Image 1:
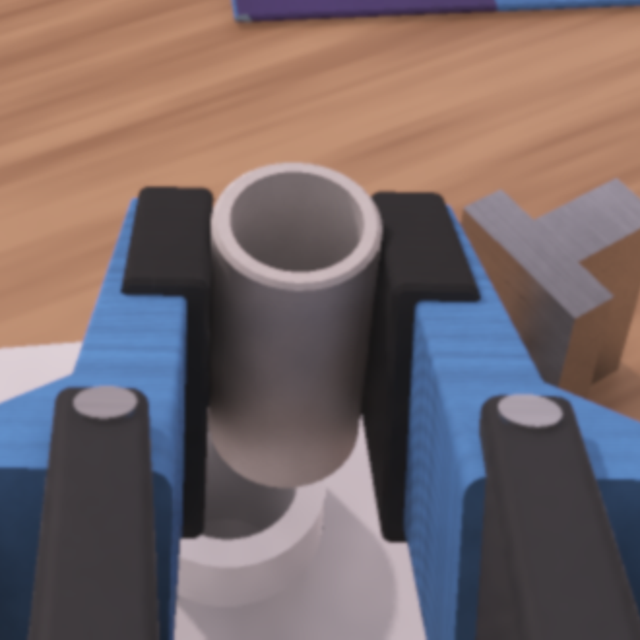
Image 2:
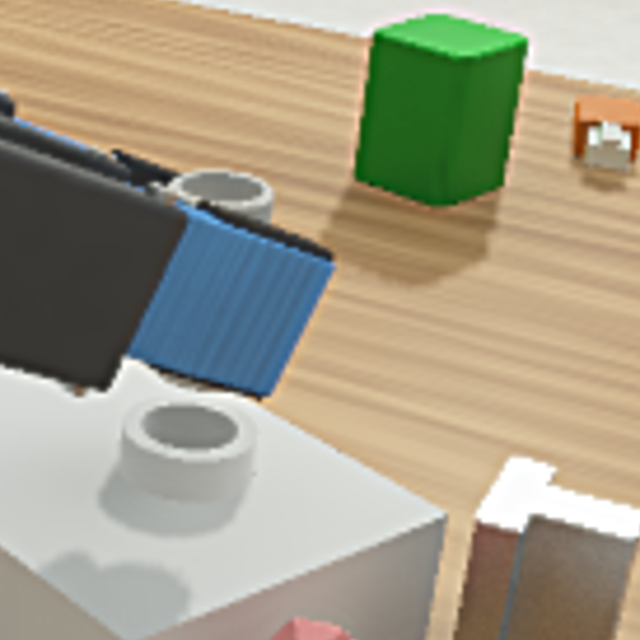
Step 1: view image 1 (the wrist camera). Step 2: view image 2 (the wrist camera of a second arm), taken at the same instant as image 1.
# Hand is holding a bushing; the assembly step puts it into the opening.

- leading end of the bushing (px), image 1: (283,420)
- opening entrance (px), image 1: (227,473)
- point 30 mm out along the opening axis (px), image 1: (232,303)
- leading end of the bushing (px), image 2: (203,369)
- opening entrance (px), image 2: (189,426)
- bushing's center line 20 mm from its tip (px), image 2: (214,256)
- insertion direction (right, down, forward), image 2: [-0.02, 0.88, 0.47]
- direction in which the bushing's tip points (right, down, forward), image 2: [-0.02, 0.88, 0.47]
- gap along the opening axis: 14.2 mm
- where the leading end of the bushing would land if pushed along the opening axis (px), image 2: (195,445)
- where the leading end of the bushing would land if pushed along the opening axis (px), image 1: (278,496)
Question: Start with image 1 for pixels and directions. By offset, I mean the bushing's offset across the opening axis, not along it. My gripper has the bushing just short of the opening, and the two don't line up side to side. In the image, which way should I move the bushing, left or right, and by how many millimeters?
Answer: Left, 6.0 mm
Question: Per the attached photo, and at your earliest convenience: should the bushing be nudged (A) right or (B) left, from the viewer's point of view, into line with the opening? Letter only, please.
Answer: B
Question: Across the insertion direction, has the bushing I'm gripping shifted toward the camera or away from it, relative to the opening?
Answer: It has shifted toward the camera.
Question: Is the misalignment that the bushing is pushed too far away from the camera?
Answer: No
